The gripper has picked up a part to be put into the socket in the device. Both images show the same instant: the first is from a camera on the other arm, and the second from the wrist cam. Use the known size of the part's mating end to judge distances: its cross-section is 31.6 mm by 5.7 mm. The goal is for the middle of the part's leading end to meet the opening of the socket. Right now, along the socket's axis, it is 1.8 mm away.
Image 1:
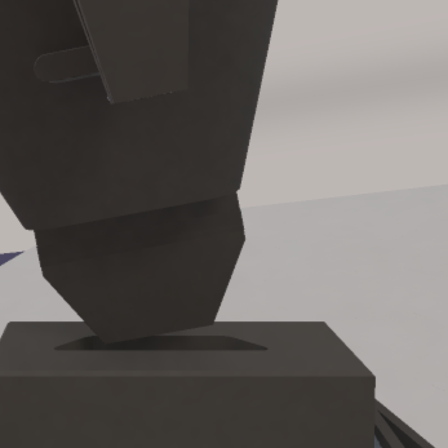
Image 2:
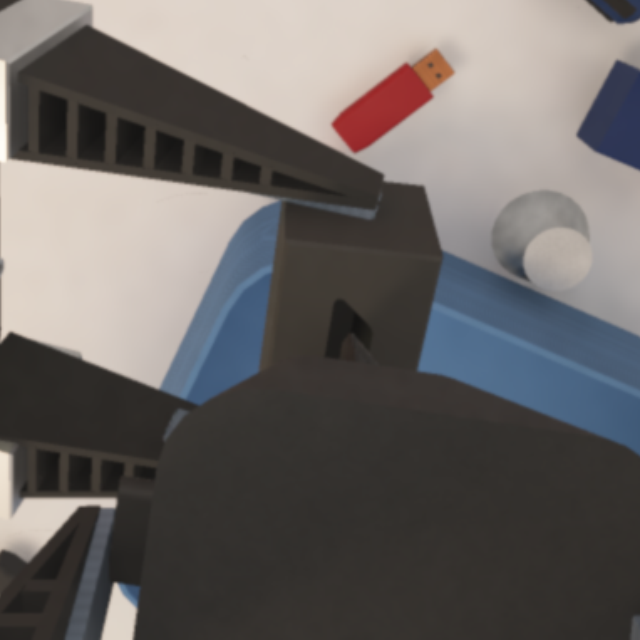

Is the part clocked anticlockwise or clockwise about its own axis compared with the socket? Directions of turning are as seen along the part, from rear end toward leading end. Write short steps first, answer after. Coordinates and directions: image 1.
Across its leading end, its midline runs from (106, 340) to (210, 322)
Matched to the socket, that would run from (106, 341) to (210, 321)
So it's rolled about 2° clockwise
=> clockwise
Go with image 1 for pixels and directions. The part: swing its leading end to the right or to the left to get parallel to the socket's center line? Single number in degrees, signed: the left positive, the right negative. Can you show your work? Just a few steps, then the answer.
Leading end at (158, 331)
30 mm back along its center line: (122, 144)
If it were straight, that would be at (158, 140)
The difference has a component of 36.6 px to the left
At about 6.45 px/mm, that's 36.6 / 6.45 = 5.7 mm
Its rear end leans asin(5.7 / 30) = 11° that way, so its leading end points to the right
=> 11
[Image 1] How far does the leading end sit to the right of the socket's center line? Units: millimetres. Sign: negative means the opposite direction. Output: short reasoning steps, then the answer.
Leading end at (158, 331), socket at (159, 343)
Gap along the axis ≈ 1.8 mm
Pushed straight in, it lands at (158, 342)
Its miss has a component of 1.4 px to the left
Scale that way ≈ 6.38 px/mm
Offset = 1.4 / 6.38 = 0.2 mm
=> -0.2
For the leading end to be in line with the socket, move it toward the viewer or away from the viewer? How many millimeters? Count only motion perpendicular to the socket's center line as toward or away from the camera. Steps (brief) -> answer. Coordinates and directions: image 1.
Image 1: leading end at (158, 331), socket at (159, 343)
Image 2: leading end at (343, 390), socket at (341, 384)
Let g be the gap along the axis, d the offset away from image 1's camera, and s the offset to the right in image 1
s ≈ -0.2 mm
In image 1 it looks 1.7 mm out along the axis: 0.95 g + 0.32 d = 1.7
In image 2 it looks 0.2 mm across the axis (right is positive): 0.97 d - 0.26 s = 0.2
Solving: g = 1.7 mm, d = 0.2 mm
=> toward, 0.2 mm
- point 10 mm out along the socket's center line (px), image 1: (159, 279)
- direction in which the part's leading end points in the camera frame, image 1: [0.19, 0.98, 0.05]
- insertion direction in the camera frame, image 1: [0.00, 1.00, 0.05]
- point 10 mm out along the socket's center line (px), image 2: (344, 426)
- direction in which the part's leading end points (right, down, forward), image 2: [0.03, -0.26, 0.97]
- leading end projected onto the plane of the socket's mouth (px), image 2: (342, 383)
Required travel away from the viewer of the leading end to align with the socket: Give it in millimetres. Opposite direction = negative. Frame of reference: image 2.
0.2
